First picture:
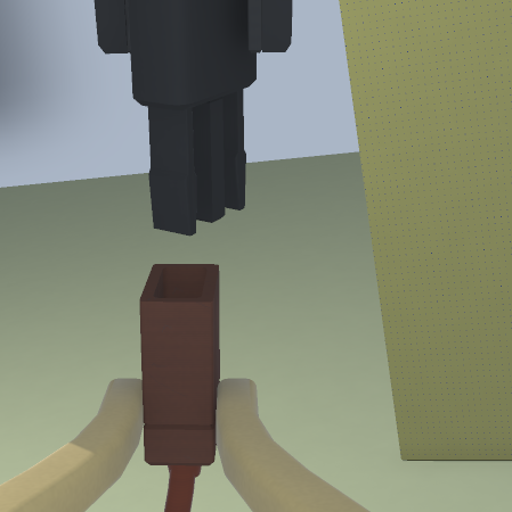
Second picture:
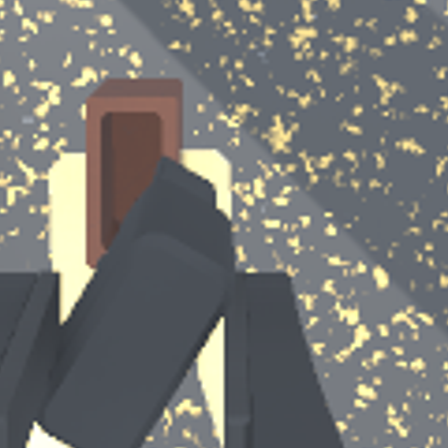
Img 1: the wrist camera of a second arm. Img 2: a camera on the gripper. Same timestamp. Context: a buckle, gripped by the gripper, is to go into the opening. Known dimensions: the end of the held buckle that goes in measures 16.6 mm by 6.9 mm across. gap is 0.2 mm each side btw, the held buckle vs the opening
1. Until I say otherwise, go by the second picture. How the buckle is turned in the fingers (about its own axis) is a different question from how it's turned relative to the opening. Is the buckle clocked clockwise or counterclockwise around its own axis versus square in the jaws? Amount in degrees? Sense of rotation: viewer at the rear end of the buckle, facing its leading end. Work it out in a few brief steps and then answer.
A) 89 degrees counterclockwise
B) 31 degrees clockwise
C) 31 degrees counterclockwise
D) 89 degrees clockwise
Across its leading end, its midline runs from (129, 209) to (181, 240)
Square in the fingers, that would run from (124, 225) to (186, 225)
So it's rolled about 31° clockwise
So: B
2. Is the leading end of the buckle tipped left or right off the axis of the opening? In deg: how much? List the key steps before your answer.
Leading end at (155, 225)
30 mm back along its center line: (138, 323)
If it were straight, that would be at (141, 290)
The difference has a component of 2.9 px left
At about 11.19 px/mm, that's 2.9 / 11.19 = 0.3 mm
Its rear end leans asin(0.3 / 30) = 1° that way, so its leading end points right
So: right, 1 degree
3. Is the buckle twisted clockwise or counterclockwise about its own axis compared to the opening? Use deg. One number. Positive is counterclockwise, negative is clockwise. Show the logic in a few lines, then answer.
Across its leading end, its midline runs from (129, 209) to (181, 240)
Matched to the opening, that would run from (124, 225) to (186, 225)
So it's rolled about 31° clockwise
So: -31
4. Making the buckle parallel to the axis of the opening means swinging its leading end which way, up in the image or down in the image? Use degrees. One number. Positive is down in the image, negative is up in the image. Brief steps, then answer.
Leading end at (155, 225)
30 mm back along its center line: (138, 323)
If it were straight, that would be at (141, 290)
The difference has a component of 34.3 px down in the image
At about 11.05 px/mm, that's 34.3 / 11.05 = 3.1 mm
Its rear end leans asin(3.1 / 30) = 6° that way, so its leading end points up in the image
So: 6
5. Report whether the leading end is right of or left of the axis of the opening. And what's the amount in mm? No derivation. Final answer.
right, 3.3 mm
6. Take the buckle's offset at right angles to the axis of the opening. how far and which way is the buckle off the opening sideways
3.3 mm right
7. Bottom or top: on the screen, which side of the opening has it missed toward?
bottom
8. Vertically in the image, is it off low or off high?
Low
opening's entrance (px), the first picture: (181, 281)
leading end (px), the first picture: (200, 217)
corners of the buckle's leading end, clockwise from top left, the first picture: (152, 228), (209, 200), (245, 207), (190, 236)
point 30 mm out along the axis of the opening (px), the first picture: (177, 90)
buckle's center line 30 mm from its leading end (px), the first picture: (194, 17)
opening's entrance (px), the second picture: (131, 182)
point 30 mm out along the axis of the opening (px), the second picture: (113, 232)
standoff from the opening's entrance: 11.1 mm
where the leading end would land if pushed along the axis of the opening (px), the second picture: (159, 207)
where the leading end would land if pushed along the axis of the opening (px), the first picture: (201, 287)
